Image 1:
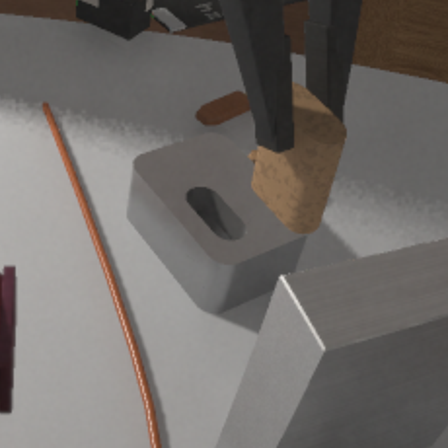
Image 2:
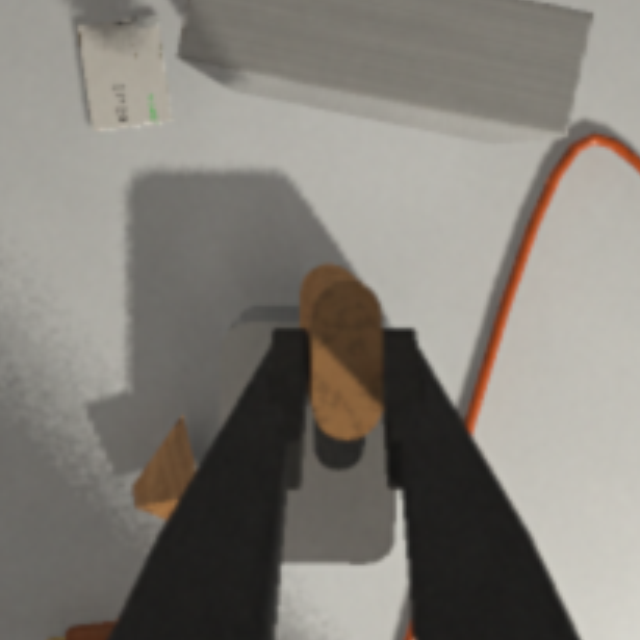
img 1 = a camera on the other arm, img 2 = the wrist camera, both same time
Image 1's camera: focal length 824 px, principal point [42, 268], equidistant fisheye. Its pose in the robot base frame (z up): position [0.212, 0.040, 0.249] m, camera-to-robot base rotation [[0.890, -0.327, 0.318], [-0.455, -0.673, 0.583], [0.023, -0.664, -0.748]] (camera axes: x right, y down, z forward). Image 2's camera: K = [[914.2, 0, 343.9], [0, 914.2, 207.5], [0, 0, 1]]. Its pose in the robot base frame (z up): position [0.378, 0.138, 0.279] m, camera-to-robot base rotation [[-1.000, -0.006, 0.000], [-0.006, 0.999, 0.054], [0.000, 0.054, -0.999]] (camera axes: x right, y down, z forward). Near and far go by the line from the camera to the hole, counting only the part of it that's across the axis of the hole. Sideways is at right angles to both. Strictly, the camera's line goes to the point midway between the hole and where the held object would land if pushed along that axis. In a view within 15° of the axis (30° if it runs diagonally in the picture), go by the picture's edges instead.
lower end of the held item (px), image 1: [285, 201]
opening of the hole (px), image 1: [215, 212]
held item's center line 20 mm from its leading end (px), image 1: [295, 161]
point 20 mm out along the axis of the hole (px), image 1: [224, 174]
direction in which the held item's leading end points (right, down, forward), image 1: [0.05, 0.60, 0.80]
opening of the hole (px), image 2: [339, 414]
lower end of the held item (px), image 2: [328, 328]
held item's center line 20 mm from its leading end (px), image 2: [336, 341]
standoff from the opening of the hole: 31 mm
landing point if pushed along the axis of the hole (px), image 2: [330, 307]
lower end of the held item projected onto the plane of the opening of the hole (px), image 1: [266, 262]
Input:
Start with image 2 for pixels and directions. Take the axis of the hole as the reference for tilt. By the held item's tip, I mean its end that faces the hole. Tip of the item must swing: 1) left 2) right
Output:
2
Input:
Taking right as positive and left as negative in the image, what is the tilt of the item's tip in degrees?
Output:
-6.0°
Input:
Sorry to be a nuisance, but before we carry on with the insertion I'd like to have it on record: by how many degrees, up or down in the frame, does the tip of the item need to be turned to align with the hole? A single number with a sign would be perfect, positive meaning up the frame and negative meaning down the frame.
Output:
+2.0°
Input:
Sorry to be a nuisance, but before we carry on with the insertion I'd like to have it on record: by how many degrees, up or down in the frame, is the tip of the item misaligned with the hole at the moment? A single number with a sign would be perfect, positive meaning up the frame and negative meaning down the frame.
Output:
-2.0°
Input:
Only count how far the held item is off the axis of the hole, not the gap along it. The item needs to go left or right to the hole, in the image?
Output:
Right
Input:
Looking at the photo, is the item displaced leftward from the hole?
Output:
Yes
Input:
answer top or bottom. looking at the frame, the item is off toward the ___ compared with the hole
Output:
top
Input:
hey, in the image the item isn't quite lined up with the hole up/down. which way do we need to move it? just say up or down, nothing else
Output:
down
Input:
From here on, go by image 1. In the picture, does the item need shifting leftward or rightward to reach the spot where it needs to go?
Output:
It needs shifting leftward.
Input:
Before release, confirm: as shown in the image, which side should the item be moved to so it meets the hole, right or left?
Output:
Left
